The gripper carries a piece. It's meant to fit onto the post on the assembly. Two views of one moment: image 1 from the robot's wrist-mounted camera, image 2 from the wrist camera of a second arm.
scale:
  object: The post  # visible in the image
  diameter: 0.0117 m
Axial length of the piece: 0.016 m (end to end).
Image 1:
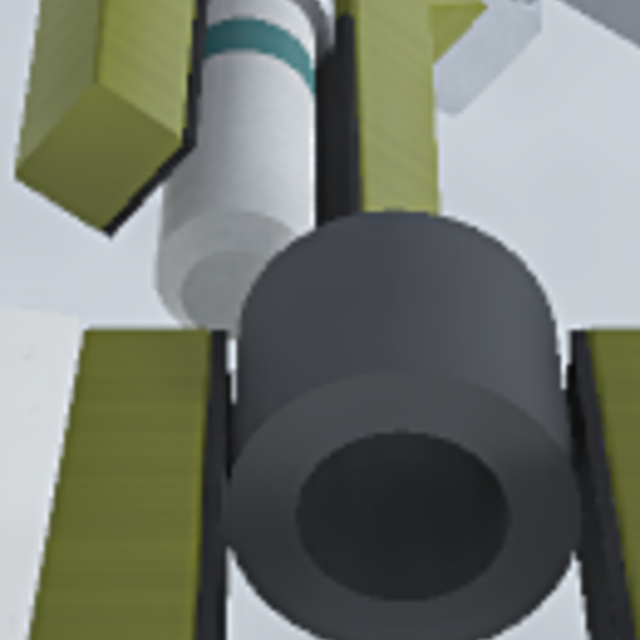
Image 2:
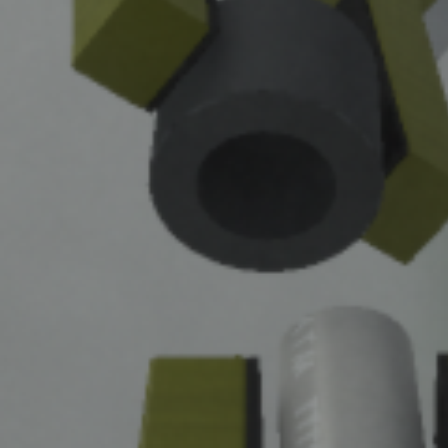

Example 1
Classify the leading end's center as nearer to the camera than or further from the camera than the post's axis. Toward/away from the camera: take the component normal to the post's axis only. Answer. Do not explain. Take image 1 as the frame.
nearer
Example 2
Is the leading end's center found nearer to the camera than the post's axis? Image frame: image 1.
yes
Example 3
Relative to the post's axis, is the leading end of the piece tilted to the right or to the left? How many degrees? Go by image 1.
right, 1 degree
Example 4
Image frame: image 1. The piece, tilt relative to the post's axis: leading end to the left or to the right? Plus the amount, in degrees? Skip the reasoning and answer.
right, 1 degree
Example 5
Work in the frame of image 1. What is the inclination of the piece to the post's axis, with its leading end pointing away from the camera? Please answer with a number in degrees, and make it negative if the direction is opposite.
2
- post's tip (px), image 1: (234, 295)
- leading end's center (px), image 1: (396, 342)
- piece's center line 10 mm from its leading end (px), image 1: (400, 447)
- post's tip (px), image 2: (344, 338)
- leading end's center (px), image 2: (265, 186)
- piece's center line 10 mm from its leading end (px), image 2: (268, 117)
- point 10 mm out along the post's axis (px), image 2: (338, 259)
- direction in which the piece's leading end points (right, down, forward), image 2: [-0.04, 0.50, -0.87]
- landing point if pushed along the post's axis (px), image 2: (266, 256)
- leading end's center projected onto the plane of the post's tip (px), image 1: (391, 255)
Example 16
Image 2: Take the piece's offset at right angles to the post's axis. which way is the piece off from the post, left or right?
left
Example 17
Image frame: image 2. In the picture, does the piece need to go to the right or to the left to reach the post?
It needs to go to the right.
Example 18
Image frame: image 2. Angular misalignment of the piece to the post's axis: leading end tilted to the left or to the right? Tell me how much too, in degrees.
left, 2 degrees
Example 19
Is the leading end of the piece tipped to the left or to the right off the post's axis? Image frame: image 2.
left
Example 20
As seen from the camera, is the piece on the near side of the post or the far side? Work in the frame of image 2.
near
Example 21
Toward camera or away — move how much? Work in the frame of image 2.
9.8 mm away from the camera.
